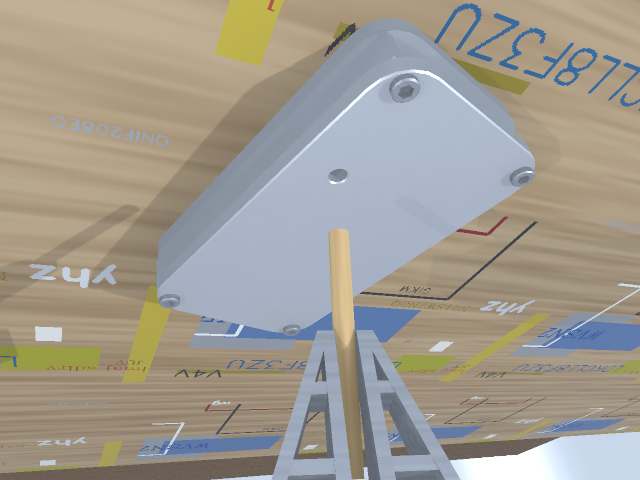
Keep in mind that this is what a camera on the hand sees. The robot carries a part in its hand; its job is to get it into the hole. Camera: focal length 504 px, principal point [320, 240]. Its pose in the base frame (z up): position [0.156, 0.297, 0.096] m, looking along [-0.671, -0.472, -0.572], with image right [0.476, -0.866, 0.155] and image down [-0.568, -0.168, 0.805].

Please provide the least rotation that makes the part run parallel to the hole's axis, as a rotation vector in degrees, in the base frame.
[1, 13, 0]

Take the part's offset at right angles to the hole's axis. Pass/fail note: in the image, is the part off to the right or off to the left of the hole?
Off to the left

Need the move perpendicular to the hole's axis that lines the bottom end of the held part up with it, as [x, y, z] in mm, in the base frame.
[-1.6, -4.7, 0.0]

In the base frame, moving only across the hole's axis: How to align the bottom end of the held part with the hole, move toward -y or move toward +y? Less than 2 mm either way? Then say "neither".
-y

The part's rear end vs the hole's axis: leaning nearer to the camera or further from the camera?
Further

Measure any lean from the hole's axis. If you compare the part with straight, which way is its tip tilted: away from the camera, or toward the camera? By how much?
Toward the camera, 9.9 degrees

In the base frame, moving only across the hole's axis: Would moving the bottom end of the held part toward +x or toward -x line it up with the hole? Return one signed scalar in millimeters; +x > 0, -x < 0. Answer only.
-1.6

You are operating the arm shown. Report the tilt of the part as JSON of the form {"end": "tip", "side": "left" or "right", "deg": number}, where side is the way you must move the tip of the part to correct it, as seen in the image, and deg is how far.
{"end": "tip", "side": "left", "deg": 8.6}

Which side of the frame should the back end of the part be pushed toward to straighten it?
Right

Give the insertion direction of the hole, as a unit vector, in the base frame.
[0.00, 0.00, -1.00]

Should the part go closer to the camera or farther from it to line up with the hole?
Farther

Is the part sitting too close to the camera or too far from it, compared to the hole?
Too close

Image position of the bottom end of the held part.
[338, 233]

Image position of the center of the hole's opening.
[338, 176]

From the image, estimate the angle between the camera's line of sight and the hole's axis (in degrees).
48.6 degrees

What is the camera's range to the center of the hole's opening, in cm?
11.8 cm

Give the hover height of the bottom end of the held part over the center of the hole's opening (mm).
18.6 mm

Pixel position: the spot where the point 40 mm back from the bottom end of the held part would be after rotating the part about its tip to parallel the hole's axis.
[382, 433]

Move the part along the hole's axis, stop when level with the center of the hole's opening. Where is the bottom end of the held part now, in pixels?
[323, 167]
